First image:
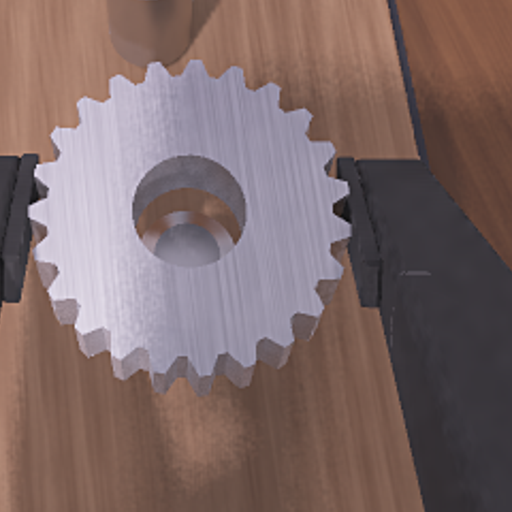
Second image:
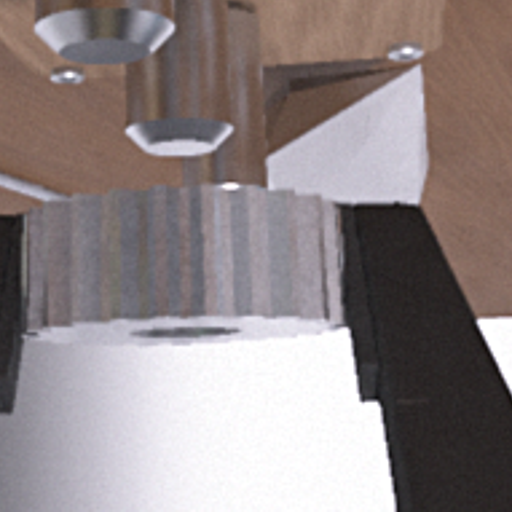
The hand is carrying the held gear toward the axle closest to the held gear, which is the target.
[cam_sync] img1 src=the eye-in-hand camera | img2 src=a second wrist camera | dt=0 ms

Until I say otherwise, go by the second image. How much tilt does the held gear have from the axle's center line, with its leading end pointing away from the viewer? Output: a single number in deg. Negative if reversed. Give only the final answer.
0
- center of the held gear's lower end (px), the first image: [187, 240]
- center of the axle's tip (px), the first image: [187, 256]
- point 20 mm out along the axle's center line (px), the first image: [189, 204]
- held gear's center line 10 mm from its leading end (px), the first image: [189, 213]
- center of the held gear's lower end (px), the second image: [181, 214]
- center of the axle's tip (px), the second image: [179, 148]
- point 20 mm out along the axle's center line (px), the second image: [185, 356]
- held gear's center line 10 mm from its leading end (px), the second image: [184, 318]
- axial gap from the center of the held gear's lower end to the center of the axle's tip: 6.5 mm
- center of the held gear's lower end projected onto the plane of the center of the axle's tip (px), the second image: [179, 148]
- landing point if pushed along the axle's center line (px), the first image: [187, 255]
